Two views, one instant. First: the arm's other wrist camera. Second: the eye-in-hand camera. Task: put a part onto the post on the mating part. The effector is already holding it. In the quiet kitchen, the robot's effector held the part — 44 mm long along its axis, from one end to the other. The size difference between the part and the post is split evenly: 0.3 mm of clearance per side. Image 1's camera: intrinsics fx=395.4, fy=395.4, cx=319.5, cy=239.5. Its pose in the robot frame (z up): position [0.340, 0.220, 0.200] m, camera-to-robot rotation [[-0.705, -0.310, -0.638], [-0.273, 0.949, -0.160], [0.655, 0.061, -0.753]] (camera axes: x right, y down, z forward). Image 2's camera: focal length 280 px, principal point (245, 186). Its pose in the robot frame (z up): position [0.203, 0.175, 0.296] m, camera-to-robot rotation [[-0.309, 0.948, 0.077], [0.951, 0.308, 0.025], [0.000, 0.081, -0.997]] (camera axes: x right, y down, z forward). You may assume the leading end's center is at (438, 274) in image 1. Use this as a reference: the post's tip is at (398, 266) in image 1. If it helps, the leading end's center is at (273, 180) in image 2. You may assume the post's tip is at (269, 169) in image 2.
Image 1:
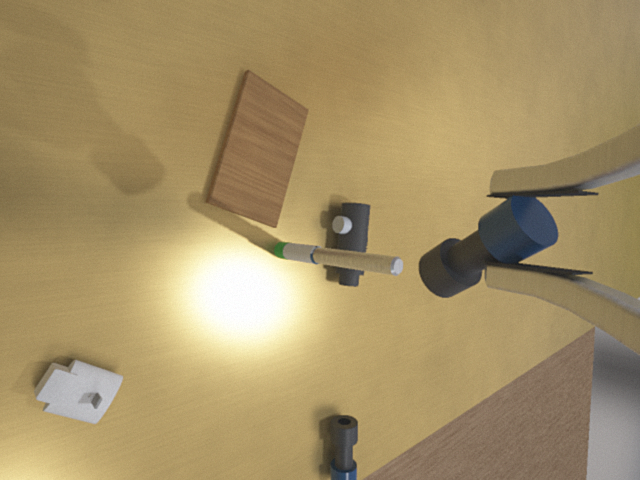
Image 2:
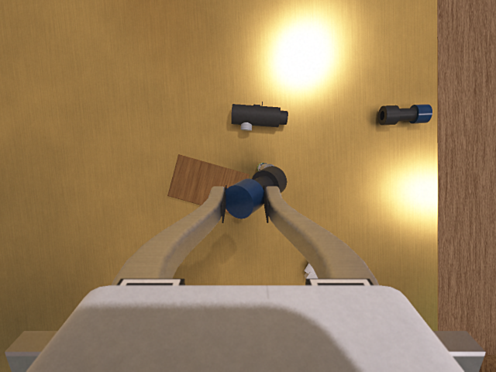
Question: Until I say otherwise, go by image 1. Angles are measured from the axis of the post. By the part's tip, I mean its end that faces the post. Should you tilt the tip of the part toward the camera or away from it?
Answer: toward

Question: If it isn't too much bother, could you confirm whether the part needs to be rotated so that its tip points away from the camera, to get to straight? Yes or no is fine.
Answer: No

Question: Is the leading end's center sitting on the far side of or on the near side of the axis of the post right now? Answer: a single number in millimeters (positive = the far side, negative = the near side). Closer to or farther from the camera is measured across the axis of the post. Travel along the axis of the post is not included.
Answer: -6

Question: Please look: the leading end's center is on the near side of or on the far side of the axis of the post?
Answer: Near side

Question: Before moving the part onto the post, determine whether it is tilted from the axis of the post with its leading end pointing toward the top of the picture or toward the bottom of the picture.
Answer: Down
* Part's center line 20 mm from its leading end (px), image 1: (476, 252)
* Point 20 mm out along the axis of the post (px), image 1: (439, 271)
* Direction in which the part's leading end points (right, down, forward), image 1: [-0.41, 0.45, 0.79]
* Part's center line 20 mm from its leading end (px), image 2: (259, 189)
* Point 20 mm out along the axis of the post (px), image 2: (272, 170)
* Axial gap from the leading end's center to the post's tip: 24 mm
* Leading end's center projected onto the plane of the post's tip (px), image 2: (270, 178)
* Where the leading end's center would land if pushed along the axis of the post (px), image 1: (389, 267)

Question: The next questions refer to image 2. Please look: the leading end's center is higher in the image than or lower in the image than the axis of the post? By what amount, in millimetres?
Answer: Lower, 6 mm

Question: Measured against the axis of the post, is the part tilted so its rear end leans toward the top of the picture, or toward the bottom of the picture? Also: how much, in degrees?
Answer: Down, 12.2 deg

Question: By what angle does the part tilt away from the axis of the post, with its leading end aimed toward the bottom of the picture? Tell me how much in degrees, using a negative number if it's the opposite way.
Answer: -12.2
